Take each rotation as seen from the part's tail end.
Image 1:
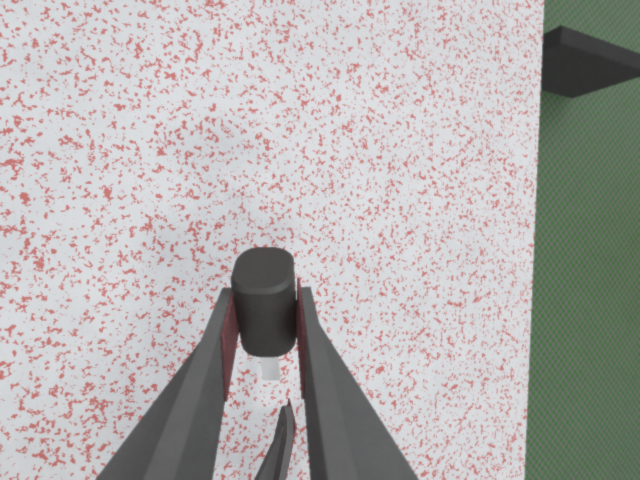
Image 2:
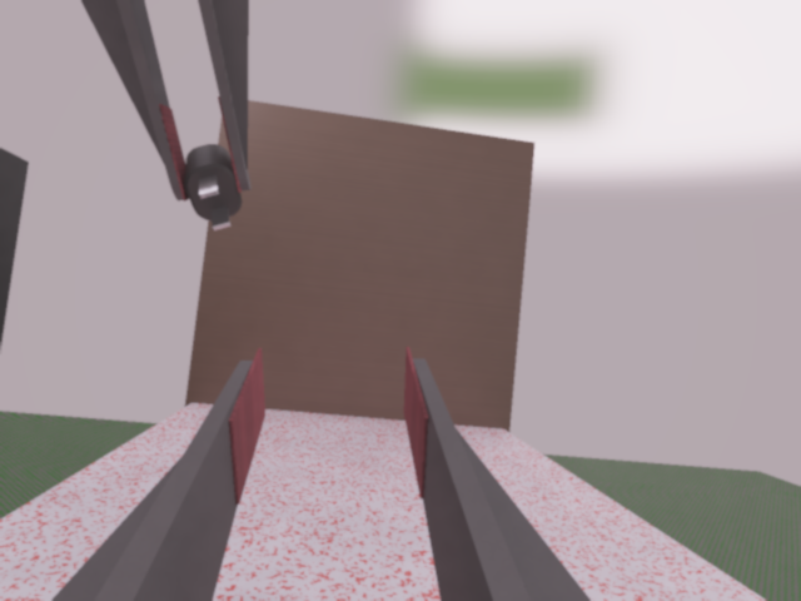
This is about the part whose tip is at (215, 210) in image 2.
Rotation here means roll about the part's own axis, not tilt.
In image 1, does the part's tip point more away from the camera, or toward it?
away

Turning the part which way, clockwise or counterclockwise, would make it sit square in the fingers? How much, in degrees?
counterclockwise, 5 degrees
